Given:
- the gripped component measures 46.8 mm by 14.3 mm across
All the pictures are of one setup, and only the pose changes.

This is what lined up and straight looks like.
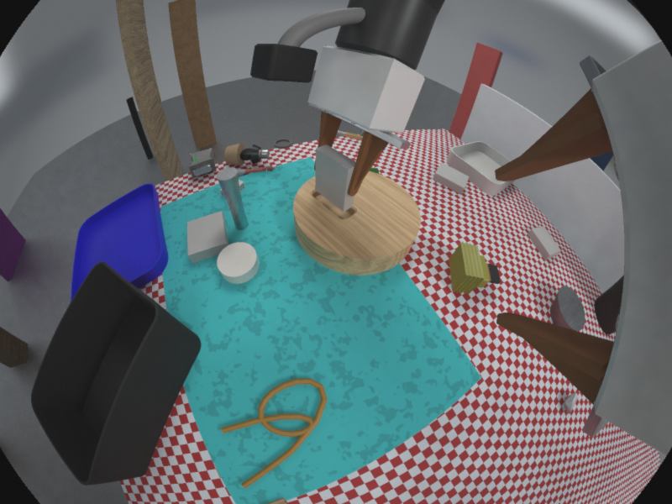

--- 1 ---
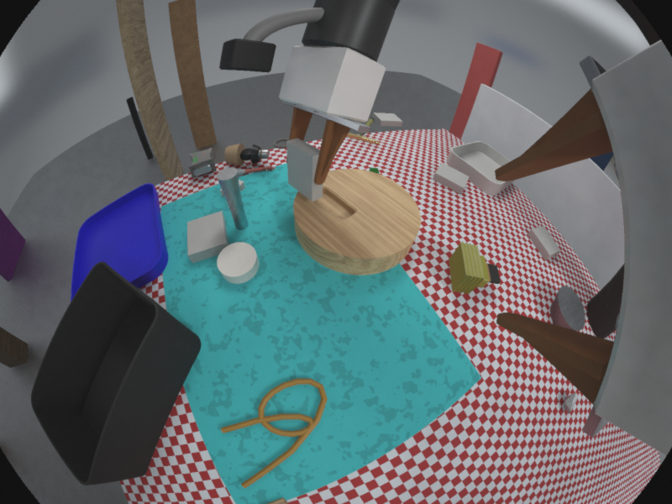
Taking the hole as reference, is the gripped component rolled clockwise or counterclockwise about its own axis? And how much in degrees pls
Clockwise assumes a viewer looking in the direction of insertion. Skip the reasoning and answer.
1 degree clockwise

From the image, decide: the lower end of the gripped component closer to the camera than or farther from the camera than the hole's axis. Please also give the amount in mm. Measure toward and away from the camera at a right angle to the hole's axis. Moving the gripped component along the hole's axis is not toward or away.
11.5 mm farther
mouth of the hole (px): (333, 201)
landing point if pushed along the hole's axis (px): (304, 194)
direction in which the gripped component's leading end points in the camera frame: [-0.08, 0.66, 0.75]

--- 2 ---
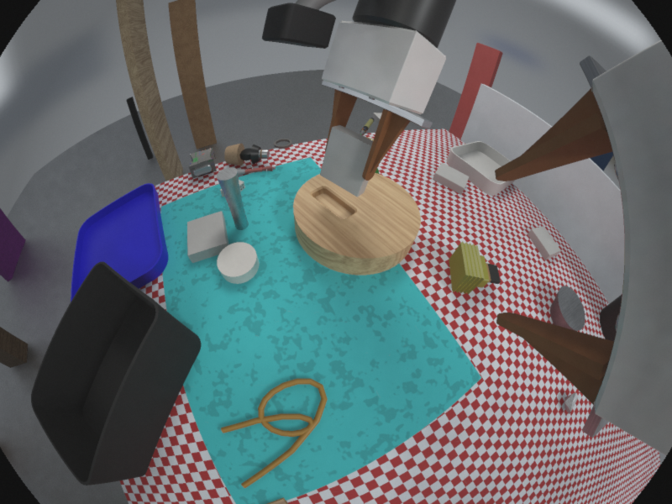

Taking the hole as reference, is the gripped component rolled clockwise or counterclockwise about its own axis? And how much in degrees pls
12 degrees counterclockwise

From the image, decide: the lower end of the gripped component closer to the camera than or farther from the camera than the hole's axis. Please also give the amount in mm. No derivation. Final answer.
5.5 mm closer
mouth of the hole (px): (333, 201)
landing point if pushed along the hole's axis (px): (339, 205)
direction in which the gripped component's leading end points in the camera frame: [-0.24, 0.64, 0.73]

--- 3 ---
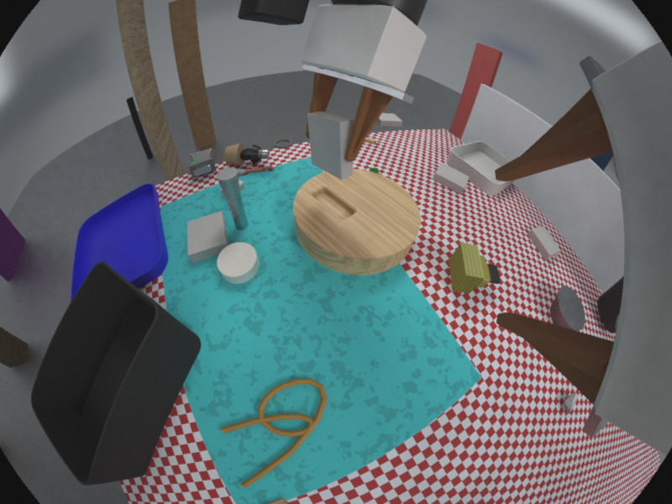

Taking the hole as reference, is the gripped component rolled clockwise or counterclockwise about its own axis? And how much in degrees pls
3 degrees clockwise

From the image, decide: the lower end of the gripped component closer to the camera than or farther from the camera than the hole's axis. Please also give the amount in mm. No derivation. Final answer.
4.5 mm closer
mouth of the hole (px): (333, 201)
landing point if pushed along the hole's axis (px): (328, 203)
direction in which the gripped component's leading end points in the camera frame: [0.03, 0.69, 0.72]

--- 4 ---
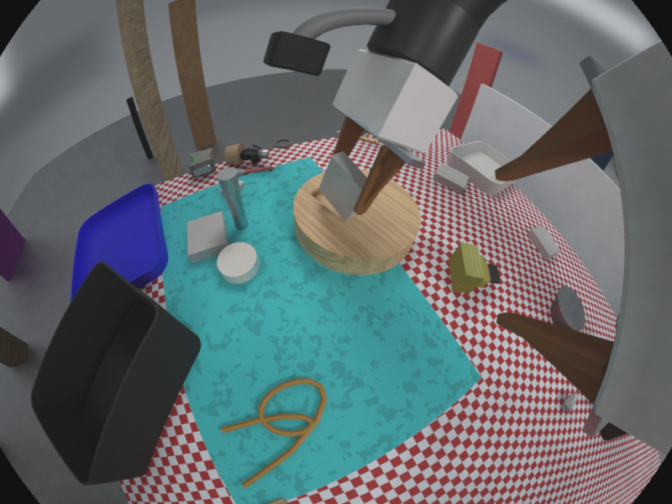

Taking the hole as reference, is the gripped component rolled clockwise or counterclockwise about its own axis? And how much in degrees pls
0 degrees

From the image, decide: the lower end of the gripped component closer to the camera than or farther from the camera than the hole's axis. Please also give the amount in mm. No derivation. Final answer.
11.0 mm closer
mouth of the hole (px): (333, 201)
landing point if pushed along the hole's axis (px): (336, 208)
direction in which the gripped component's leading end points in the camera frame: [-0.28, 0.33, 0.90]

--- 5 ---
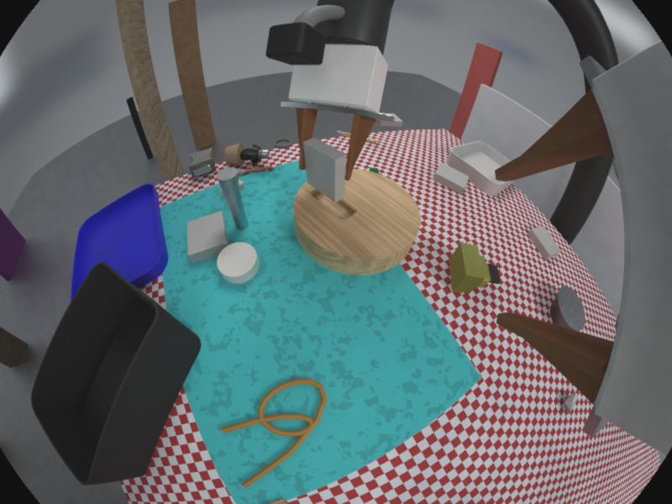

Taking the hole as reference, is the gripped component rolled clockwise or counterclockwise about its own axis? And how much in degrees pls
1 degree counterclockwise

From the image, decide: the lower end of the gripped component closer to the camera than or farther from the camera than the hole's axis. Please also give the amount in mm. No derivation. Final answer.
6.9 mm farther
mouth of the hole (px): (333, 201)
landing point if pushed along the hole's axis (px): (324, 196)
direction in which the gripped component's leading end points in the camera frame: [0.00, 0.56, 0.83]

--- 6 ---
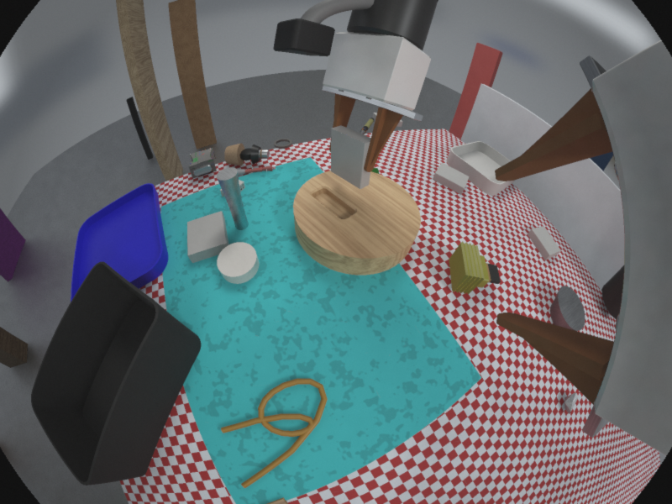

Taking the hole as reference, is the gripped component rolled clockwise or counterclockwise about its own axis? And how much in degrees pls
0 degrees

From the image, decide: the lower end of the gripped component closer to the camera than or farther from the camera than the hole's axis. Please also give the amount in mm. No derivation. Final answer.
19.0 mm farther
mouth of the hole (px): (333, 201)
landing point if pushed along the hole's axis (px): (347, 192)
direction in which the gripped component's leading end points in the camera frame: [-0.03, 0.63, 0.78]

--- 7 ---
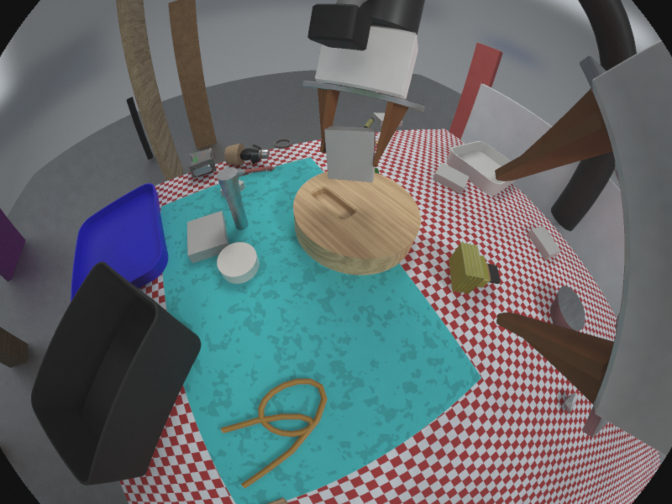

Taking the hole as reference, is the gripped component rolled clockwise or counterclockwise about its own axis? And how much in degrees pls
33 degrees counterclockwise

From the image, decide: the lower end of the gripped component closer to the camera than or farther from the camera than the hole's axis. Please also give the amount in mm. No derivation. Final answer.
7.4 mm farther
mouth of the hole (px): (333, 201)
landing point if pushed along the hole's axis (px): (348, 198)
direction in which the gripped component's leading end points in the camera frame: [0.05, 0.71, 0.70]
